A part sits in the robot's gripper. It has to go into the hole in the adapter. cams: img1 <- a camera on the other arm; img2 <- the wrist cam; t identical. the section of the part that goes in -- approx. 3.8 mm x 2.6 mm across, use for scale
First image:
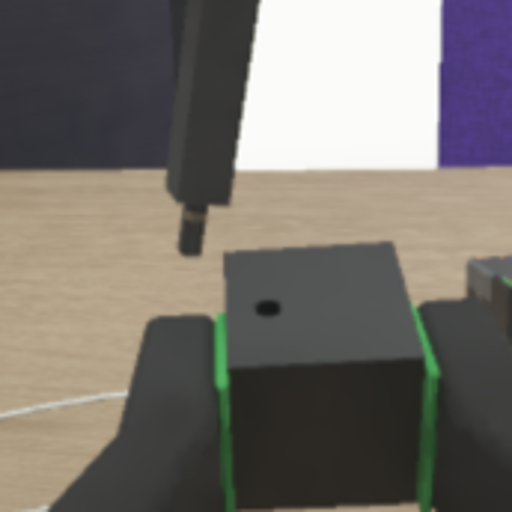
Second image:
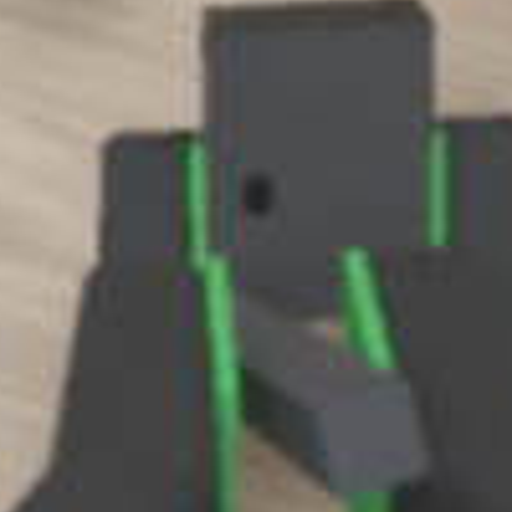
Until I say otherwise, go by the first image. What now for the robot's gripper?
Swing the part's tail end 11 degrees to the left and 9 degrees nearer to the camera, pivoting on its tip. Twist it 14 degrees clockwise, as seen from its tail end. Move the part 9.2 mm to the right and 7.8 mm further from the camera. Then slide it straight in.
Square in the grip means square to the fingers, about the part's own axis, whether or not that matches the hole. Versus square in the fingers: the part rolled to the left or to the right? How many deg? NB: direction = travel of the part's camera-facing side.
Can't tell exactly from this view: probably between 0 degrees and 33 degrees right. I'd look again from closer, or from another side.
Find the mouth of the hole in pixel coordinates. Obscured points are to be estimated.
(268, 307)
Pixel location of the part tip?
(189, 252)
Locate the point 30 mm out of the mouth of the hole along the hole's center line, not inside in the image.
(261, 68)
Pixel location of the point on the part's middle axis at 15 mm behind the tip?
(207, 119)
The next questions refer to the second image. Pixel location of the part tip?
(168, 305)
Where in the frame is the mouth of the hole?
(257, 196)
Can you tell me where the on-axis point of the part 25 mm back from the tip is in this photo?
(215, 336)
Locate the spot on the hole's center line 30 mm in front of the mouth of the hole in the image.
(262, 269)
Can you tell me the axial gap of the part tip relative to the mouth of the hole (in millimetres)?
12.3
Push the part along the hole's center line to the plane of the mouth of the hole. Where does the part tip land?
(171, 274)
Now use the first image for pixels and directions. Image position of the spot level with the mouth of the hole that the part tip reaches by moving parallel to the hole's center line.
(195, 344)
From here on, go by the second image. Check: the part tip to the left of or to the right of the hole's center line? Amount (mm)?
8.6 mm left
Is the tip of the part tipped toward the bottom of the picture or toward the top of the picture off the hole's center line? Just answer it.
Down
